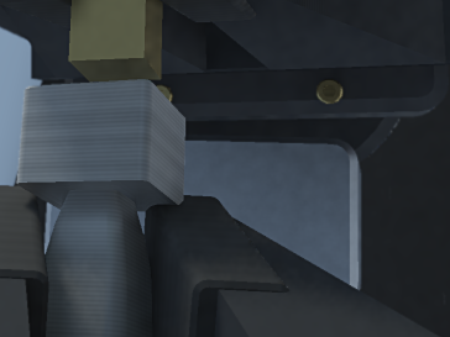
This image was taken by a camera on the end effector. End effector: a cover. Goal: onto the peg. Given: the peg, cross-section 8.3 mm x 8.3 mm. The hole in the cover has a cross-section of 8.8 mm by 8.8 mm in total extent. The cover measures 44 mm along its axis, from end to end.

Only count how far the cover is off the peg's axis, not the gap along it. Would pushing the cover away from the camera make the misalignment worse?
Yes

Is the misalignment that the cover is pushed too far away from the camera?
Yes

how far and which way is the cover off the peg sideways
0.9 mm left

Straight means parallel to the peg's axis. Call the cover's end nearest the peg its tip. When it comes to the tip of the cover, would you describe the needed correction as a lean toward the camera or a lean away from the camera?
Toward

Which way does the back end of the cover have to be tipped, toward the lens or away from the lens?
Away from the lens

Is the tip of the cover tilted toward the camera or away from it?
away
